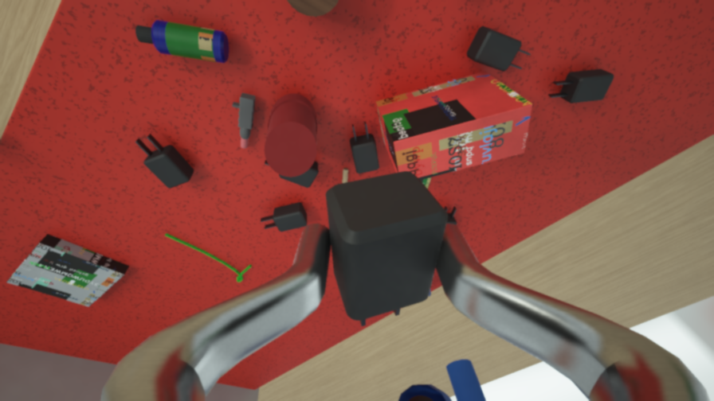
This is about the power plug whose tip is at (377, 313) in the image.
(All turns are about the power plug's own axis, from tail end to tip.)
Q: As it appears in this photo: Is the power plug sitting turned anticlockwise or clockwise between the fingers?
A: Anticlockwise

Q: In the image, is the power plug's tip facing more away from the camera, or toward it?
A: Away

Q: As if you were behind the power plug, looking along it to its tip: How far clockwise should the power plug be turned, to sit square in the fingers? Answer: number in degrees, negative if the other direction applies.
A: 17.4

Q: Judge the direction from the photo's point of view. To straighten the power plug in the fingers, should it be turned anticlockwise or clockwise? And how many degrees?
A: 17.4° clockwise
